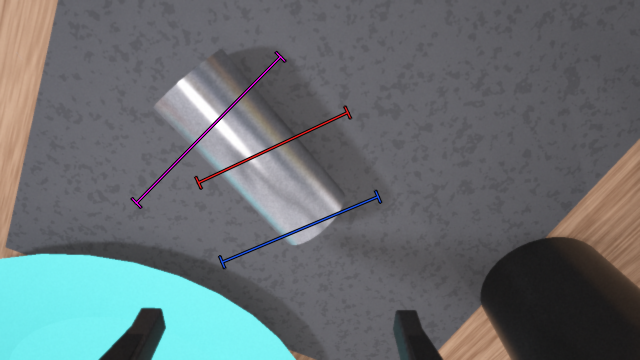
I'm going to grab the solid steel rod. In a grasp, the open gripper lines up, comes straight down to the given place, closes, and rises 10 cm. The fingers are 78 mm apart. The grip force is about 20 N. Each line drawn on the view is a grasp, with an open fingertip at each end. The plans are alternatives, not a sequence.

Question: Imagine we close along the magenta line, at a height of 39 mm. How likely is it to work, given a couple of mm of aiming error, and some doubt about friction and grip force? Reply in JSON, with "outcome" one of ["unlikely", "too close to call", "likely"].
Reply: {"outcome": "unlikely"}

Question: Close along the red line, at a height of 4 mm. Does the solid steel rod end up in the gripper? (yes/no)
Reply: yes
